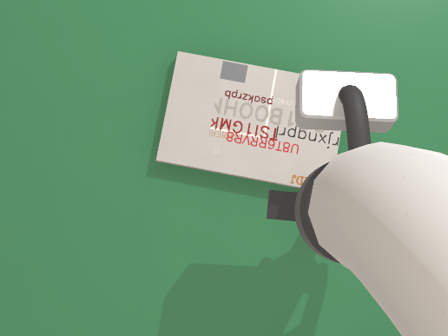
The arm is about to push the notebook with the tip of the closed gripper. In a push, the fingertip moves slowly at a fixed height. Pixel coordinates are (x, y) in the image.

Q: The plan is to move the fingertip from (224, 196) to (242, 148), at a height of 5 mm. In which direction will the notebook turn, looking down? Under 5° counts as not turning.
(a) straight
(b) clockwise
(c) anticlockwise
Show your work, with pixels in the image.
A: In the image, it goes mostly up.
The center of mass is at (252, 122).
The push's line passes through the center of mass.
Pushing up, through the center of mass, slides it with almost no turn.
Answer: a
